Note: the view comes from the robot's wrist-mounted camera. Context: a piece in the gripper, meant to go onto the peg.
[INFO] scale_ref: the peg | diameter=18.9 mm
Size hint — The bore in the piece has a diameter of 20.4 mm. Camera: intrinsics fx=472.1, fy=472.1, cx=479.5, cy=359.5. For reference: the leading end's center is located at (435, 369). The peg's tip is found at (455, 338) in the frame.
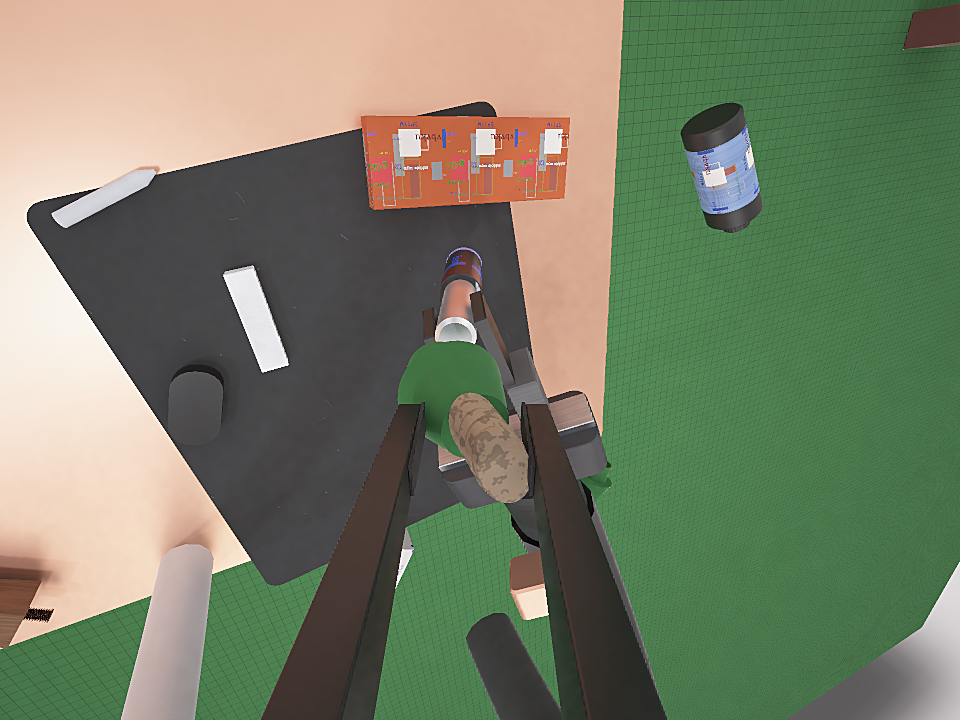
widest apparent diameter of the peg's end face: 33 px
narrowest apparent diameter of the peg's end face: 30 px
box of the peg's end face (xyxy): [438, 322, 471, 353]
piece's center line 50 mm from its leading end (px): (479, 432)
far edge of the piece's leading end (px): (433, 395)
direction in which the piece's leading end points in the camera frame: [-0.35, -0.37, 0.86]
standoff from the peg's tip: 2.74 cm
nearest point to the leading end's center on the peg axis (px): (452, 365)
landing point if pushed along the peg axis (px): (441, 341)
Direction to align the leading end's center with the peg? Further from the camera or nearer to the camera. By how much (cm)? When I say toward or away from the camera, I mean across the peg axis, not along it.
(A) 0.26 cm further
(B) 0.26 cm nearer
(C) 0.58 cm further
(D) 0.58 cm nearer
B
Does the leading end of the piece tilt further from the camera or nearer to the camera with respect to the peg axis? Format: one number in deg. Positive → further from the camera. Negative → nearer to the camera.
6
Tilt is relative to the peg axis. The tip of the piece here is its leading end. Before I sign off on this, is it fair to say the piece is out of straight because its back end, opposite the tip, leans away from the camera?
No
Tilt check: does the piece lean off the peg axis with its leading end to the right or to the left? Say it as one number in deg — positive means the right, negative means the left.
-20
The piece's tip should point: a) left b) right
b
